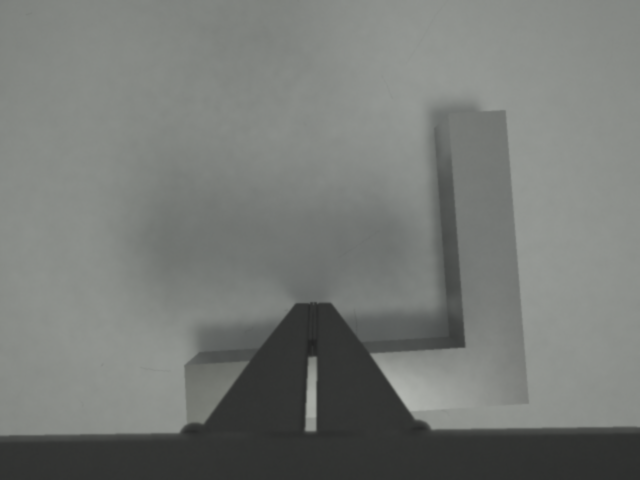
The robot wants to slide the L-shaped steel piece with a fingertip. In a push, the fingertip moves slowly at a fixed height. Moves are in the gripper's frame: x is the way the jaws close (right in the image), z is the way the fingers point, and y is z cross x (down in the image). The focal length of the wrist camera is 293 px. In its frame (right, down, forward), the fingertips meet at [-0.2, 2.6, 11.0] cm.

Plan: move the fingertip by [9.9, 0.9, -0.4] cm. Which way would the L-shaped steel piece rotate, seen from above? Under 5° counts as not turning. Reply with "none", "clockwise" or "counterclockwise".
none

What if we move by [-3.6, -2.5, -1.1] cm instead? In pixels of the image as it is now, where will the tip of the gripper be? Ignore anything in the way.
[195, 262]

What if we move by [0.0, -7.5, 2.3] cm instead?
[310, 94]
